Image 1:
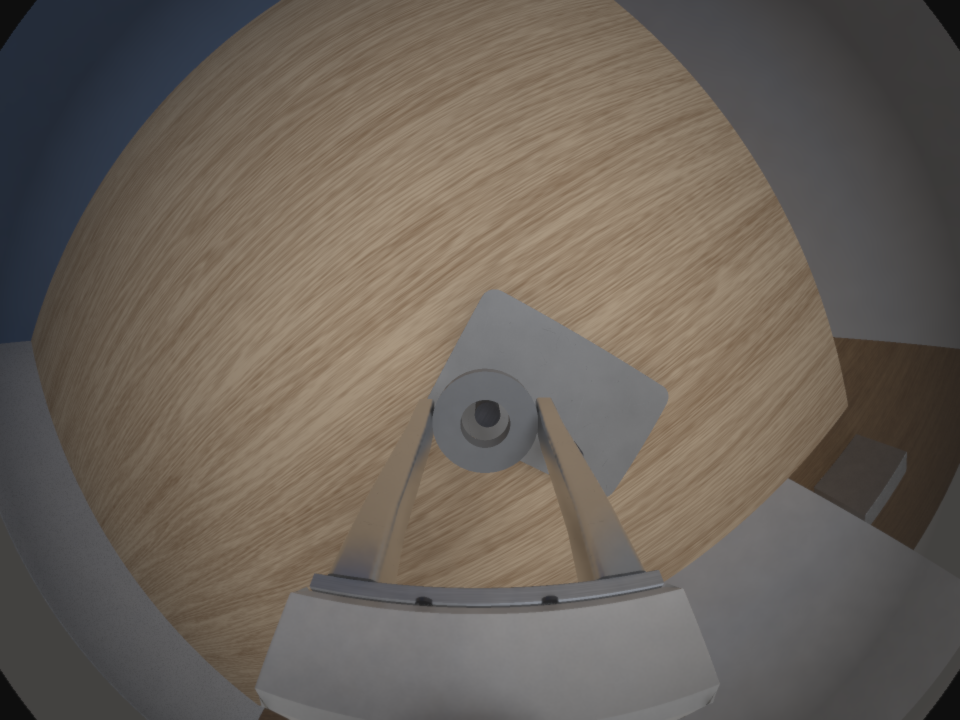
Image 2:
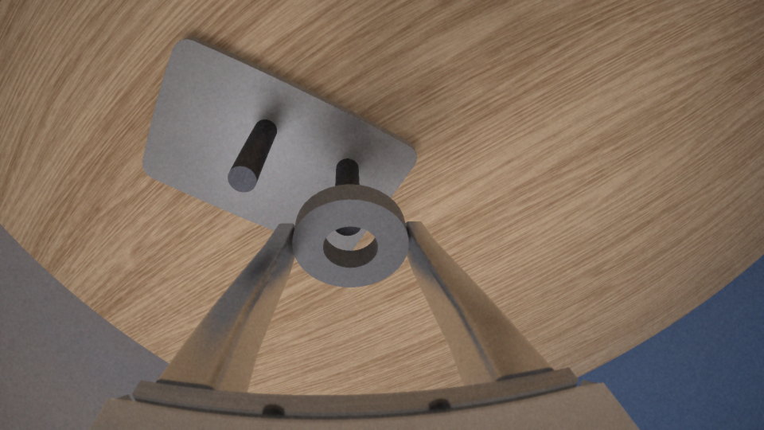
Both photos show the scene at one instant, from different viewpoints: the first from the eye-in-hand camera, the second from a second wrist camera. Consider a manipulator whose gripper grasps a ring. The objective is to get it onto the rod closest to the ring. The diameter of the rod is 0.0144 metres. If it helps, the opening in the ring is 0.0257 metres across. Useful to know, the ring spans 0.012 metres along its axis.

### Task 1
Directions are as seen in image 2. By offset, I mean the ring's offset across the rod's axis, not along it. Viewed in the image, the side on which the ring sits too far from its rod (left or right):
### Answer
Right
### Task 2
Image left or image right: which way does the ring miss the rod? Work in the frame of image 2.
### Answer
Image right
